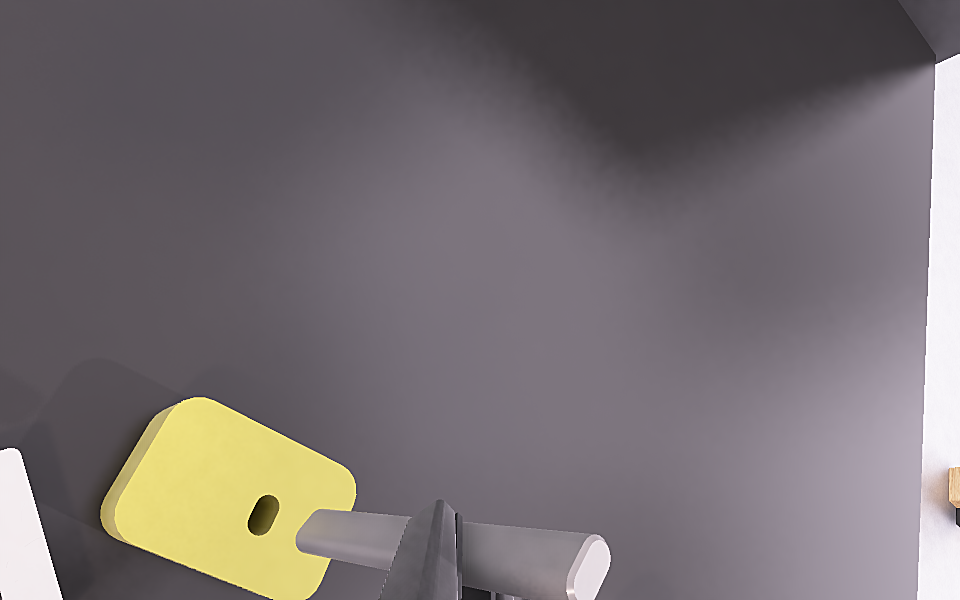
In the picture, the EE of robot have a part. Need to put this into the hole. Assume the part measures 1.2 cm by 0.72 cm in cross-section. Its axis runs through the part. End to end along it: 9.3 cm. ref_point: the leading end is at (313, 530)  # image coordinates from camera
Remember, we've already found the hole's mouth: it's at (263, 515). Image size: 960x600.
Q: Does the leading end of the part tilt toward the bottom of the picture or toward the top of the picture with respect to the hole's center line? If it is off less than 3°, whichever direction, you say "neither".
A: neither
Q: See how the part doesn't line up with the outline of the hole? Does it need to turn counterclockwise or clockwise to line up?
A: counterclockwise
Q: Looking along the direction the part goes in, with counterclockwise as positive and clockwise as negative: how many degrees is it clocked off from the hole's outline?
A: -18°
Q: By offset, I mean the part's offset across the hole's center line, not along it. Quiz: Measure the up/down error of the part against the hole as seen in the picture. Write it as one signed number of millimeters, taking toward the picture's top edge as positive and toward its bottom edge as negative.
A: -3 mm
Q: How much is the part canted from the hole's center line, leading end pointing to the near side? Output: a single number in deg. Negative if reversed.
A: 5
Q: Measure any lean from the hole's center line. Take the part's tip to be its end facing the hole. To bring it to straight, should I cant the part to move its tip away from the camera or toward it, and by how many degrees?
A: Tip away from the camera, 5°
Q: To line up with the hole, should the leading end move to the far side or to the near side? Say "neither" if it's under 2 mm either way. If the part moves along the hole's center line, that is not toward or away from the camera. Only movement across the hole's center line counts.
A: neither
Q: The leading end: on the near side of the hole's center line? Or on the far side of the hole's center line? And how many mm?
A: near side, 1 mm
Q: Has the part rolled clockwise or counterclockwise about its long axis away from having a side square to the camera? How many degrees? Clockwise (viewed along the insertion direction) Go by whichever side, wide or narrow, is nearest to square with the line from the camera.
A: clockwise, 32°
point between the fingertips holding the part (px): (457, 542)
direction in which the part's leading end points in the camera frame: [-0.65, 0.18, 0.74]
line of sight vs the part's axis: 28°
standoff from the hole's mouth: 43 mm
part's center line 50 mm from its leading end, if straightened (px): (410, 540)
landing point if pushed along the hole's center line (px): (258, 524)
